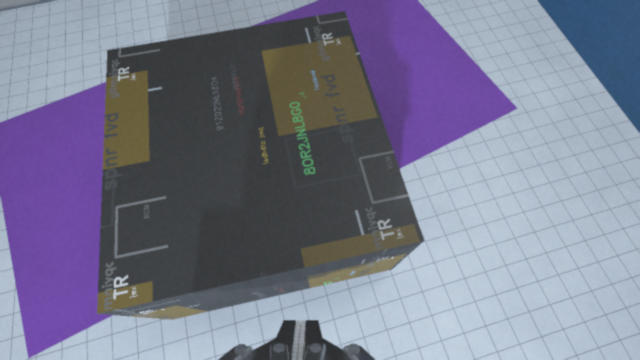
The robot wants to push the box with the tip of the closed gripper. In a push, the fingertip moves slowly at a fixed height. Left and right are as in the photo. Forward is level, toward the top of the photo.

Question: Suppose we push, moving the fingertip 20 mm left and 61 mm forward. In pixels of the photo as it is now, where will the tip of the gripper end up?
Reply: (267, 217)

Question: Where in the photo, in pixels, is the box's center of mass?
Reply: (258, 166)

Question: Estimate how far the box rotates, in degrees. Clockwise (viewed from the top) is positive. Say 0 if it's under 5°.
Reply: 0
